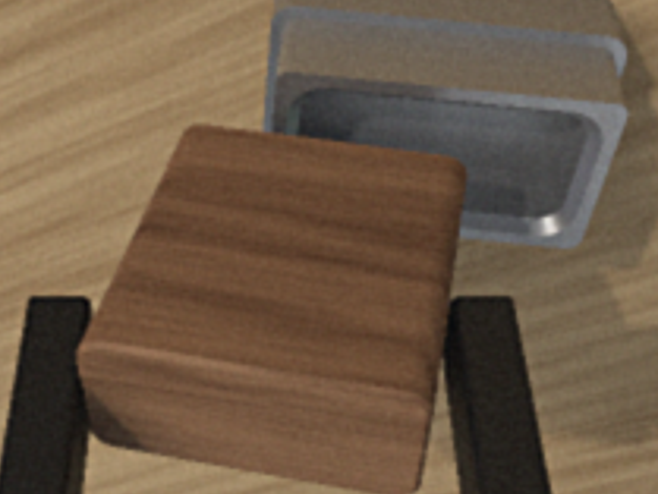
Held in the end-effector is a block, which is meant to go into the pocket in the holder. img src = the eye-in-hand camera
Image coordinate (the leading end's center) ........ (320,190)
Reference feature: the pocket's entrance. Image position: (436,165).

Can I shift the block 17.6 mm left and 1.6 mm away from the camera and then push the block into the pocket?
No. That move goes the wrong way. Tilt the block's back end 7° right and 3° away from the camera, pivoting on its leading end. Turn it 3° clockwise, as seen from its back end. Move the block 17.6 mm right and 1.6 mm away from the camera. Then slide it straight in.

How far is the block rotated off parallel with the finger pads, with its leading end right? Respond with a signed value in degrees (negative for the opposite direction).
13

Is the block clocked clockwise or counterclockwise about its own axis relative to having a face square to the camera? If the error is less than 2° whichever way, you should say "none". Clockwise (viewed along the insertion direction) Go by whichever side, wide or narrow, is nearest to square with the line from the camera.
counterclockwise

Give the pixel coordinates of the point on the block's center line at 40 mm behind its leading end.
(263,376)

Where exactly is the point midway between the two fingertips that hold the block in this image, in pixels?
(270,323)

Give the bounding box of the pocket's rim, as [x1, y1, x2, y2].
[290, 96, 595, 228]

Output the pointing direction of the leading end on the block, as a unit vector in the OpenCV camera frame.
[0.22, -0.68, 0.70]

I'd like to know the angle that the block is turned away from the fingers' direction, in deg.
15°

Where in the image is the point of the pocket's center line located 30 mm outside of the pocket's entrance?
(441,300)

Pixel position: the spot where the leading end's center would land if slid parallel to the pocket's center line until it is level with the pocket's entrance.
(322,156)
